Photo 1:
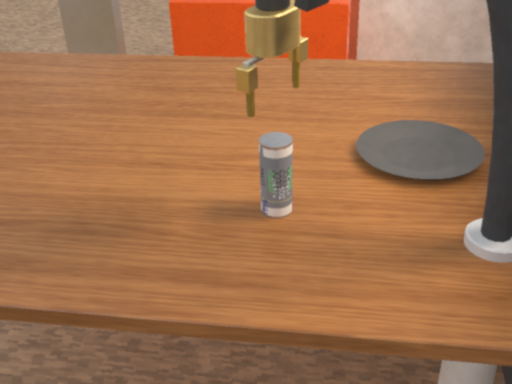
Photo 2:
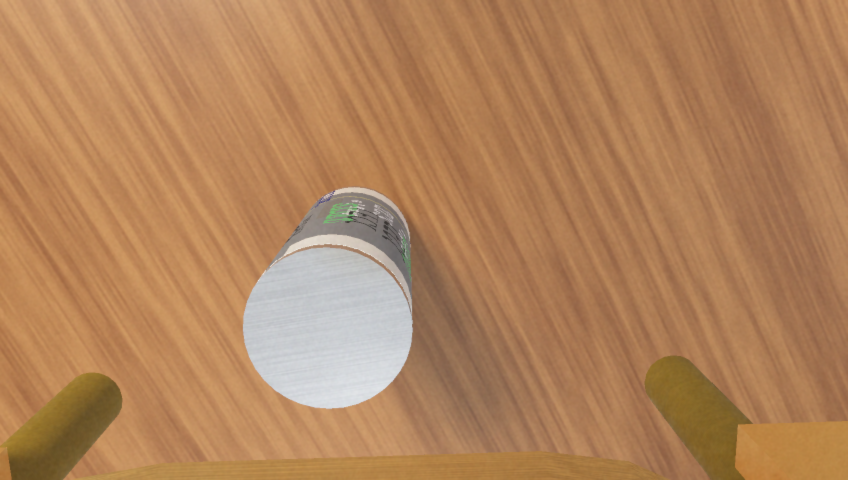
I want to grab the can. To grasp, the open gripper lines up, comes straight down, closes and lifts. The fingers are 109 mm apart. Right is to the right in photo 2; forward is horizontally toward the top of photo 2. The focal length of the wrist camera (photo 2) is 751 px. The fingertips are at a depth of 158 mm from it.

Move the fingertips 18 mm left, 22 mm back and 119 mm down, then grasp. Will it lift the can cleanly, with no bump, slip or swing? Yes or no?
Yes

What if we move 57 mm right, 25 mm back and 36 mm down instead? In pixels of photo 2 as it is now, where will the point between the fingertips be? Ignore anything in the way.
[603, 420]

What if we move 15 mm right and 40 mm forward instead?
[458, 197]
